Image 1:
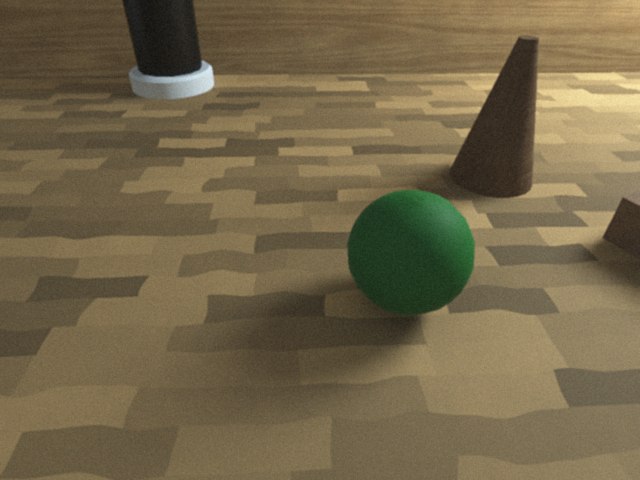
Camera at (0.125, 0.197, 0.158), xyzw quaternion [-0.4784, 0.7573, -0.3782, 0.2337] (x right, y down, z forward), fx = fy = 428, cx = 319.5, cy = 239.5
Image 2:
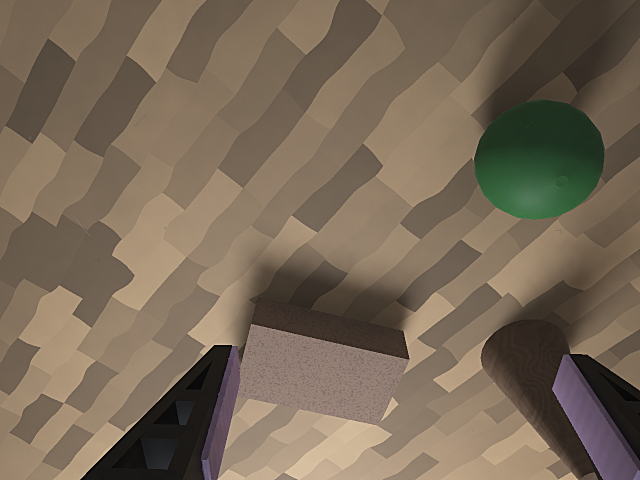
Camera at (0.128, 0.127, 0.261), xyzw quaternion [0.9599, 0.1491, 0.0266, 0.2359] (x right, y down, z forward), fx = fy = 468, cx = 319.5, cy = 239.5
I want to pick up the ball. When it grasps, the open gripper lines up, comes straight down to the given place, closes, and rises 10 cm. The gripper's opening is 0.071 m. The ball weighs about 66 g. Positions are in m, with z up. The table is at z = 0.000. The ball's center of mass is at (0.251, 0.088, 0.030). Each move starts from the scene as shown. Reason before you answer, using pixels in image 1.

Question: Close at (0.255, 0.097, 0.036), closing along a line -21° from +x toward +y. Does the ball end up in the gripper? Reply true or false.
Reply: Open fingertips: (376, 201) and (408, 294)
Their height above the table: 0.036 m
Way in: clear.
The fingers overlap it by 0.023 m from their tips.
Width at the pads: 0.056 m
Once gripped, the pads press on it about 15° from head-on.
Weight: about 66 g
Center of mass: (409, 252), 0.010 m horizontally from the middle of where it's gripped
The pads can hold that.
Answer: true

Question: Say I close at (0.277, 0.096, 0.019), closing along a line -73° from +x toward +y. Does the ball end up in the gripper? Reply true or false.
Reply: Open fingertips: (315, 273) and (406, 218)
Their height above the table: 0.019 m
Way in: clear.
The fingers overlap it by 0.030 m from their tips.
They meet a corner or a slope.
That's too steep for friction to hold.
Answer: false

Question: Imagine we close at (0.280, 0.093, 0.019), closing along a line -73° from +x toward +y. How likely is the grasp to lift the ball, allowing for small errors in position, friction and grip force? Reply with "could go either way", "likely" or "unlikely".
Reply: Open fingertips: (318, 267) and (408, 214)
Their height above the table: 0.019 m
Way in: clear.
The fingers overlap it by 0.028 m from their tips.
They only catch its edge, so the first finger pushes it aside.
Answer: unlikely

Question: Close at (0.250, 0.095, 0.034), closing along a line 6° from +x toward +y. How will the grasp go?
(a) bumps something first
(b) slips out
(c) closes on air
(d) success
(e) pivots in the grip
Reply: Open fingertips: (354, 214) and (455, 297)
Their height above the table: 0.034 m
Way in: clear.
The fingers overlap it by 0.026 m from their tips.
Width at the pads: 0.057 m
Once gripped, the pads press on it about 10° from head-on.
Weight: about 66 g
Center of mass: (409, 252), 0.007 m horizontally from the middle of where it's gripped
The pads can hold that.
Answer: d

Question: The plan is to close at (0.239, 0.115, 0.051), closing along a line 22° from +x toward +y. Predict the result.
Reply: Open fingertips: (313, 212) and (456, 284)
Their height above the table: 0.051 m
Way in: clear.
Between the pads: nothing. They close 0.004 m to the side of it.
Answer: The fingers miss it, and close on air.

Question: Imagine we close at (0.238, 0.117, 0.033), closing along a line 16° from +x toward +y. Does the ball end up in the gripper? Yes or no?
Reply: Open fingertips: (316, 242) and (440, 327)
Their height above the table: 0.033 m
Way in: clear.
The fingers overlap it by 0.010 m from their tips.
They only catch its edge, so the first finger pushes it aside.
Answer: No

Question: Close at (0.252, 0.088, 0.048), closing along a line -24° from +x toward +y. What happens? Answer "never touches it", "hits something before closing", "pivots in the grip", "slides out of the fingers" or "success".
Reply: Open fingertips: (398, 180) and (432, 270)
Their height above the table: 0.048 m
Way in: clear.
The fingers overlap it by 0.011 m from their tips.
They meet a corner or a slope.
That's too steep for friction to hold.
Answer: slides out of the fingers
